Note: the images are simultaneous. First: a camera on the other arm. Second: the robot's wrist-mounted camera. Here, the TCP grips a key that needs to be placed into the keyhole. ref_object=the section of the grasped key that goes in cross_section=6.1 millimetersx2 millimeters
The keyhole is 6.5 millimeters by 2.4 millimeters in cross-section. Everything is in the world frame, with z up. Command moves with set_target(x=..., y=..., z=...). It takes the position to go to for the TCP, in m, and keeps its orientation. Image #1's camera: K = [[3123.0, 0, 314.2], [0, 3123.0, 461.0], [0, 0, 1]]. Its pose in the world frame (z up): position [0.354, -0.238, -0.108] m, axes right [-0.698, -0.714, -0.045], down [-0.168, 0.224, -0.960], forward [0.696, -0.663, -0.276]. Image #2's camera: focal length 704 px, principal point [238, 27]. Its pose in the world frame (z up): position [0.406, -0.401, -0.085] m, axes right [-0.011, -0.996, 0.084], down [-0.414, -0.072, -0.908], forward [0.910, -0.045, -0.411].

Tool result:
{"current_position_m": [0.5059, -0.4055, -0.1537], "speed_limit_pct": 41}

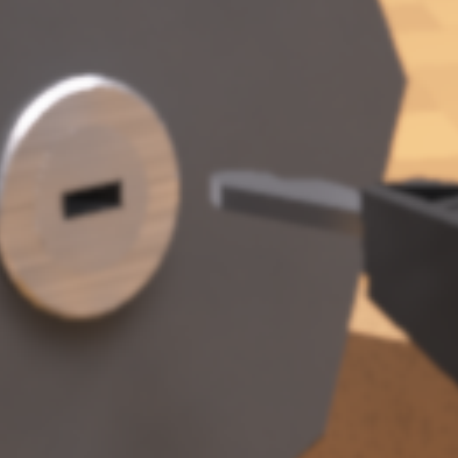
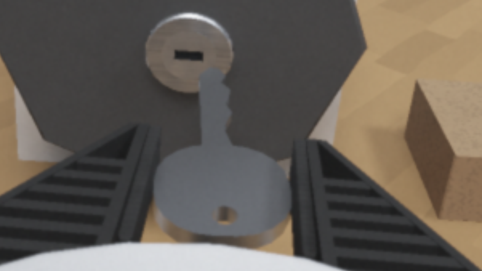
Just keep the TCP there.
set_target(x=0.5059, y=-0.4055, z=-0.1537)
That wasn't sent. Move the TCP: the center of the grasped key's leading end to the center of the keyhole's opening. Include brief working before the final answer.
Now at [0.5059, -0.4055, -0.1537]
Move by [0.0093, 0.0056, -0.0013]
x: 0.5059 + 0.0093 = 0.5152
y: -0.4055 + 0.0056 = -0.3999
z: -0.1537 - 0.0013 = -0.1550
Answer: set_target(x=0.5152, y=-0.3999, z=-0.1550)
